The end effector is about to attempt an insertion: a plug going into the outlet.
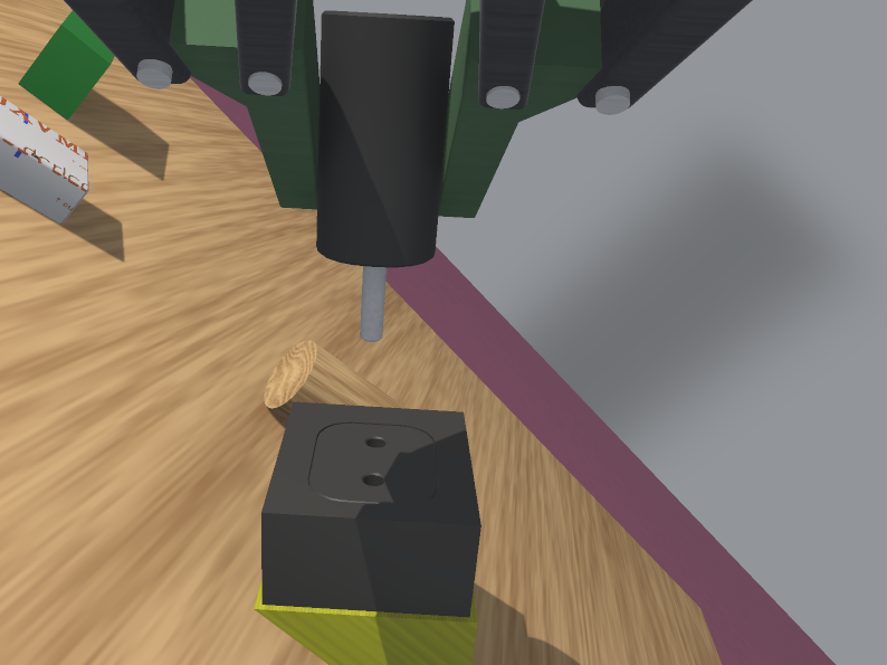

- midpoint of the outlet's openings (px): (374, 459)
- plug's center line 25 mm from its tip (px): (378, 199)
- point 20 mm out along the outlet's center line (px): (378, 390)
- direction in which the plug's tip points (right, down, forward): [-0.05, 0.92, 0.40]
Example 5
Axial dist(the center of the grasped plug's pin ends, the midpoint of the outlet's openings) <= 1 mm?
no
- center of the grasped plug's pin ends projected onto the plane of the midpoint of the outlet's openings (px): (361, 519)
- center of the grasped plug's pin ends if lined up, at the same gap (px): (385, 282)
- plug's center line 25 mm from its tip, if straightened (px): (378, 199)
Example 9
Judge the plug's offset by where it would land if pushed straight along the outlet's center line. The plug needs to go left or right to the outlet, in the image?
Right
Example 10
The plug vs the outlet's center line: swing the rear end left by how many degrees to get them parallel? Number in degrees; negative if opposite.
0
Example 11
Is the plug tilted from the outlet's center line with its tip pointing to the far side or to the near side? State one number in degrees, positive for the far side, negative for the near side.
0
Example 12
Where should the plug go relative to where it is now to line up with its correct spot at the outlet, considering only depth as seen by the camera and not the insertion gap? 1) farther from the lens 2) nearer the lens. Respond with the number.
1
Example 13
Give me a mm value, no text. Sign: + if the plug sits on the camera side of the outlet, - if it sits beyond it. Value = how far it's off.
27.0
